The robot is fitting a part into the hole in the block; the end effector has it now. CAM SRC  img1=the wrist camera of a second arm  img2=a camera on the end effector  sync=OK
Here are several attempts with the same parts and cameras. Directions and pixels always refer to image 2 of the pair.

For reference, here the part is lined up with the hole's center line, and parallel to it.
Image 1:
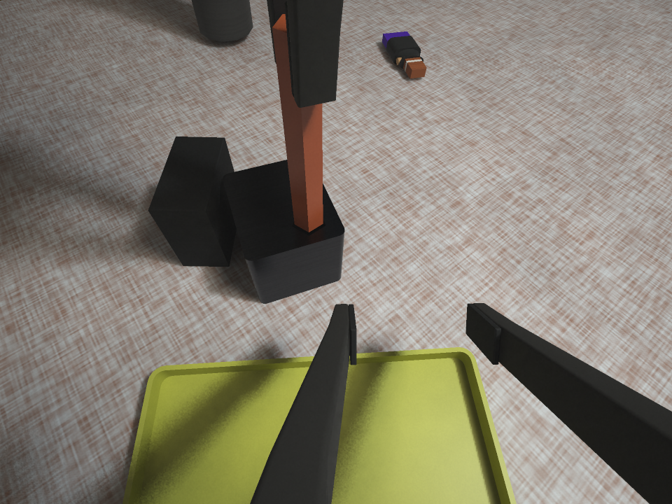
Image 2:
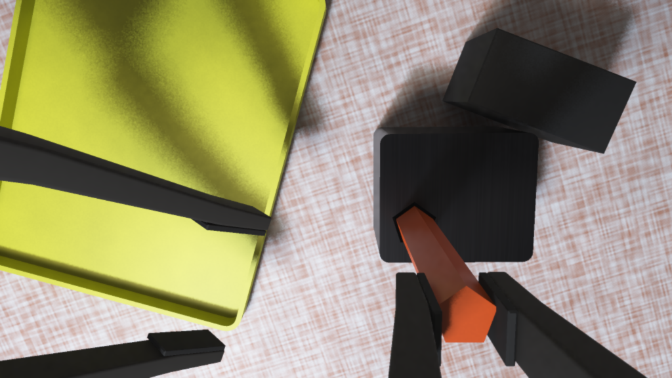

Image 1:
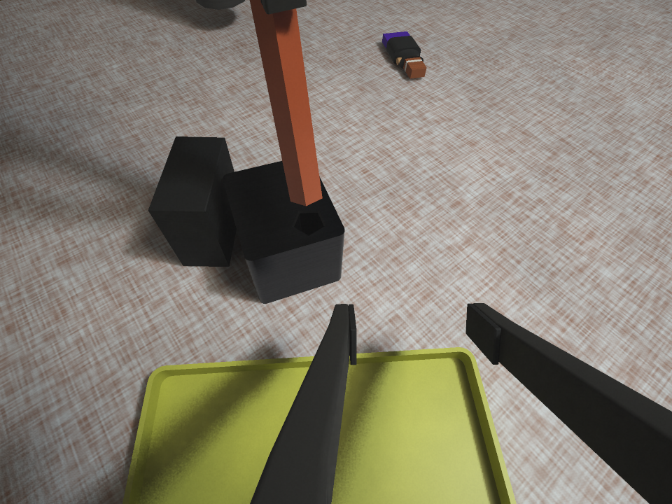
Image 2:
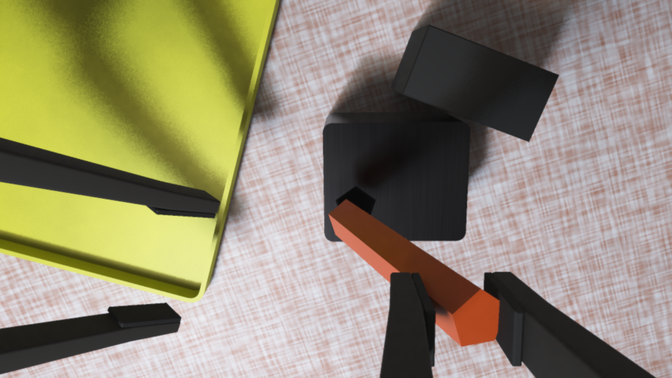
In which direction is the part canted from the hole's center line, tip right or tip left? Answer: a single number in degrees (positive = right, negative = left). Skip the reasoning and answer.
-19

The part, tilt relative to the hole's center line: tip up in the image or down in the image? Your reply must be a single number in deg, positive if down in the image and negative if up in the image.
+1

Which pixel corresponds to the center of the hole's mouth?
(355, 206)

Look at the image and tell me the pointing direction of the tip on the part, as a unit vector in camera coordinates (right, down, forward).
[-0.31, -0.21, 0.93]

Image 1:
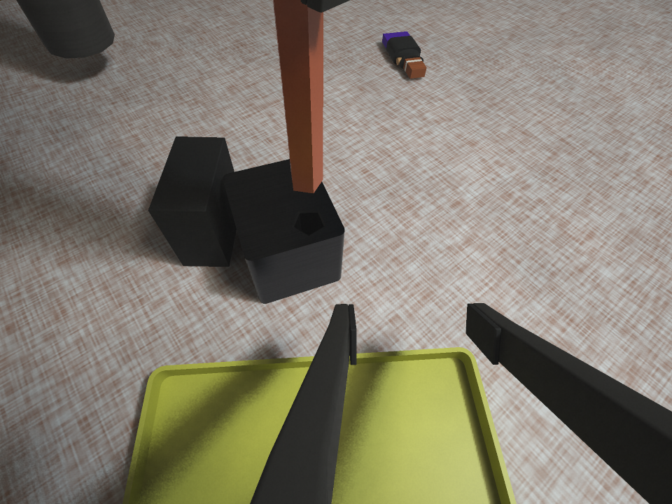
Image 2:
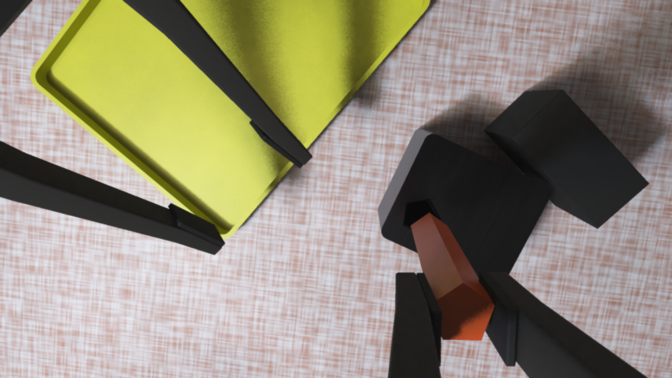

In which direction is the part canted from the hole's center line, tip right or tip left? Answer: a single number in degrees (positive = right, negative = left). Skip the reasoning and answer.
+2

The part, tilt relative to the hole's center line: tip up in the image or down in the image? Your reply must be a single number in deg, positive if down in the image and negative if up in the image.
+2

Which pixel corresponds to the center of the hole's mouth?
(420, 216)

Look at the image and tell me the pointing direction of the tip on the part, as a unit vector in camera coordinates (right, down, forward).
[0.08, -0.13, 0.99]

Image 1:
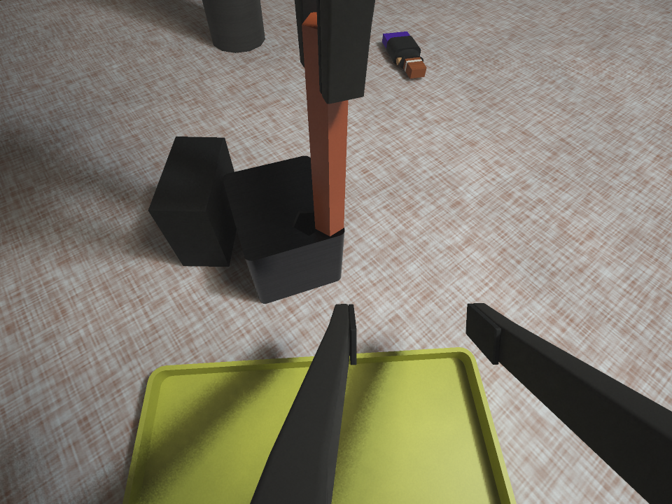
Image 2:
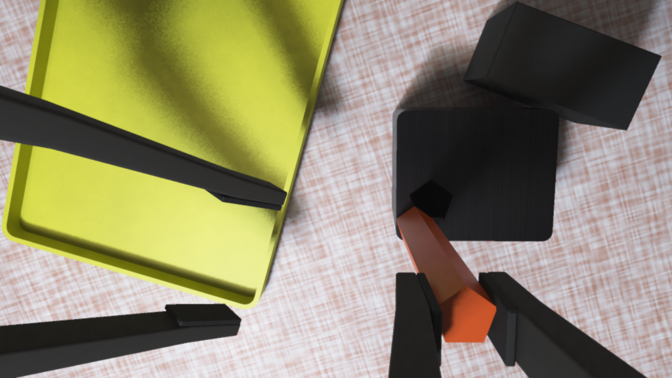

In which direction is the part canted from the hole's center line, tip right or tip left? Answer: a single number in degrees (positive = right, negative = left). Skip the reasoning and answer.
-3

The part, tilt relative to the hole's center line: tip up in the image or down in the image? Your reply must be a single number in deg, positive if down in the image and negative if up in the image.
0

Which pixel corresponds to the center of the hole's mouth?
(430, 202)

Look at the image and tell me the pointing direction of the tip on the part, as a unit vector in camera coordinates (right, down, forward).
[0.01, -0.17, 0.99]
